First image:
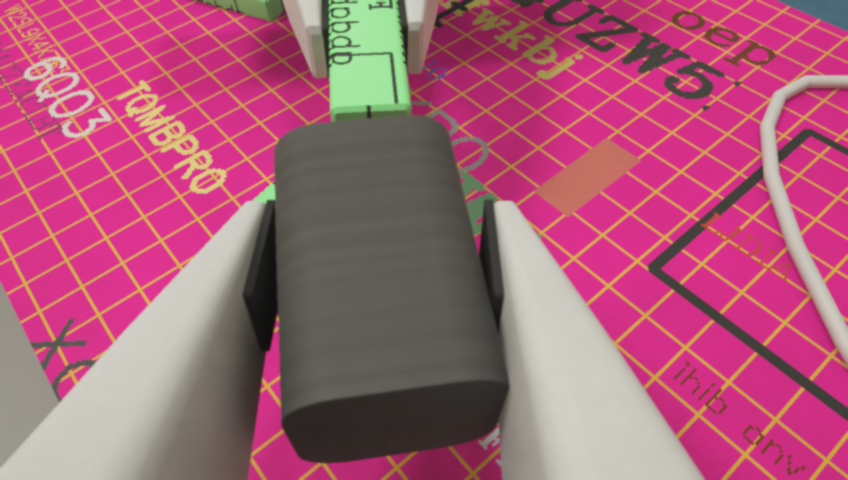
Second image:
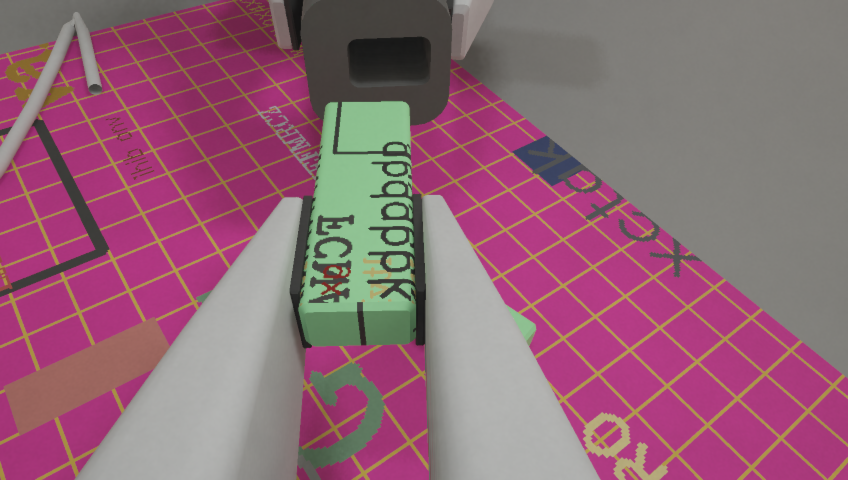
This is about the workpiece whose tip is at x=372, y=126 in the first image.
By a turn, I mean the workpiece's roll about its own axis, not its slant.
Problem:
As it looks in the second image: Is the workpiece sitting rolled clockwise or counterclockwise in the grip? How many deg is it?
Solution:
0 degrees
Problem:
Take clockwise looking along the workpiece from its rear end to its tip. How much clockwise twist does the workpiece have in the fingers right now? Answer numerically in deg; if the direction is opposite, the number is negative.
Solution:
0
